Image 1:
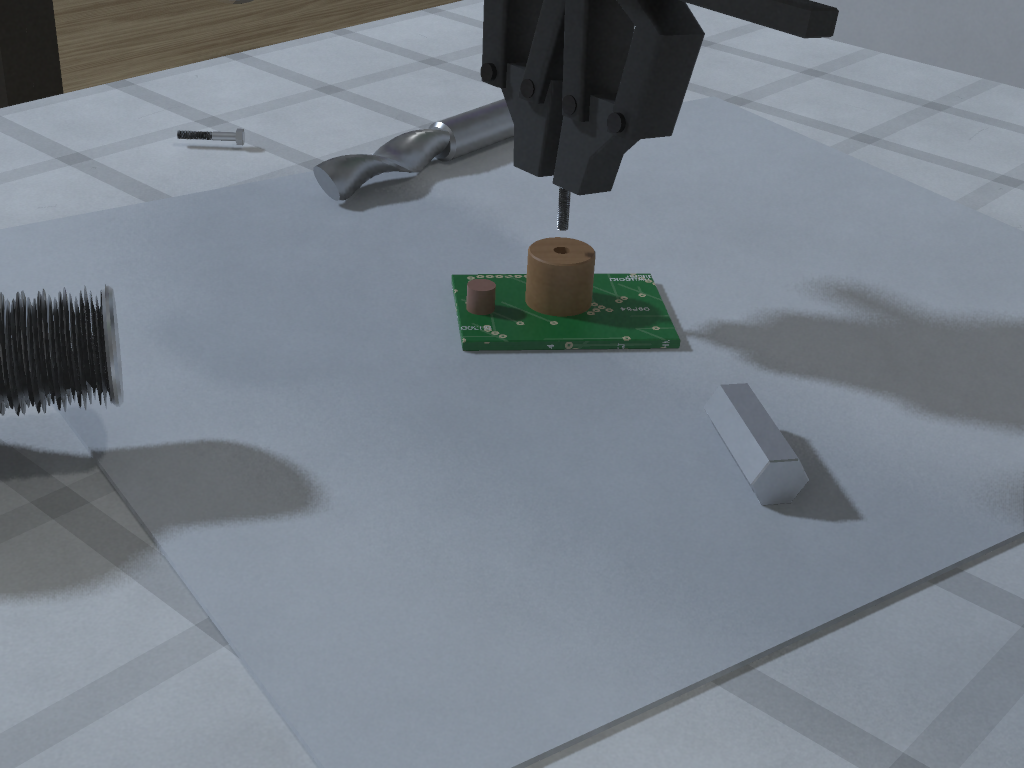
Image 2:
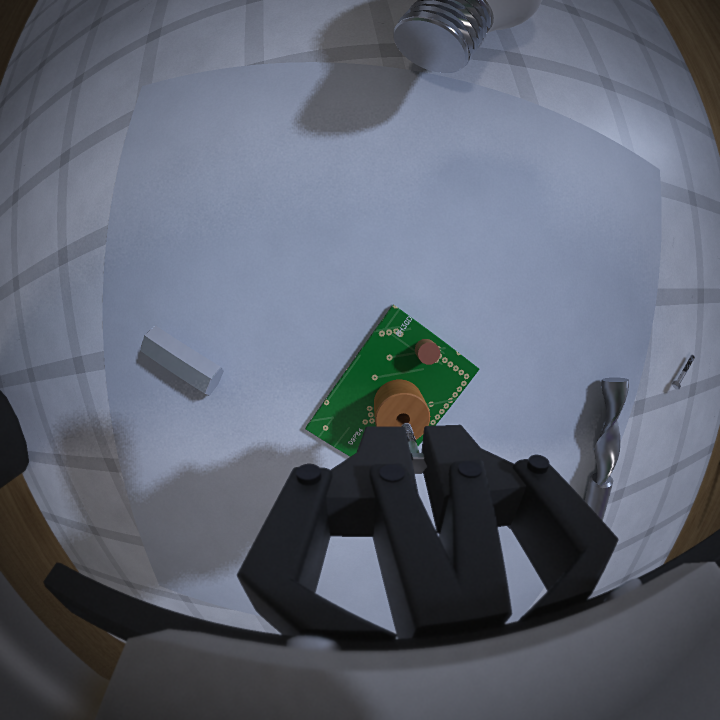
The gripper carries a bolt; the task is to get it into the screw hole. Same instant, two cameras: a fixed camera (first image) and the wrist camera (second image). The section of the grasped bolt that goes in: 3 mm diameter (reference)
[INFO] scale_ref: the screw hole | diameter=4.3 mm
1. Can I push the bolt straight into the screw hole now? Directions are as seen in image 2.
Yes. It's lined up and straight, so slide it straight in.
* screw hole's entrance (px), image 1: [561, 250]
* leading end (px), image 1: [562, 228]
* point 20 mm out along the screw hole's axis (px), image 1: [567, 176]
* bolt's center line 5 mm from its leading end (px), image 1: [563, 210]
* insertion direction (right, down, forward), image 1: [-0.05, 0.87, 0.50]
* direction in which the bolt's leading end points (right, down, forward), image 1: [-0.05, 0.87, 0.50]
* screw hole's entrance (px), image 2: [403, 419]
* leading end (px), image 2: [406, 427]
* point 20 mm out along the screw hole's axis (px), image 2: [412, 451]
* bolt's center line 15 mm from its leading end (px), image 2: [413, 452]
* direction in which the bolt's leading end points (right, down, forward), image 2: [0.01, -0.23, 0.97]
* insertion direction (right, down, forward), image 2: [0.01, -0.23, 0.97]
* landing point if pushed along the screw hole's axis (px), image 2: [403, 419]
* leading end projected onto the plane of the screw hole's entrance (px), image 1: [560, 250]
